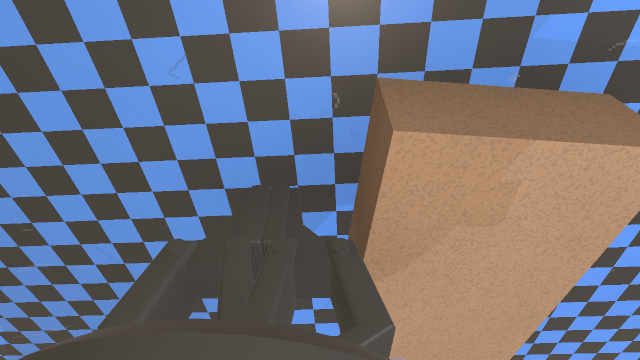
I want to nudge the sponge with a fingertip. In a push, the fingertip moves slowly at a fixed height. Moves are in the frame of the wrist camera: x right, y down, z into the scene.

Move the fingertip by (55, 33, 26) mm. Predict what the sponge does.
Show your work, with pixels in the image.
The push goes from (273, 205) to (416, 282).
In the image, it goes mostly right.
The center of mass is at (453, 246). Projected to the push's height, it's at (450, 237).
The push's line passes below the center of mass.
Pushing right, below the center of mass, turns it counterclockwise.
Answer: It slides, and turns counterclockwise by about 25° (seen from above).
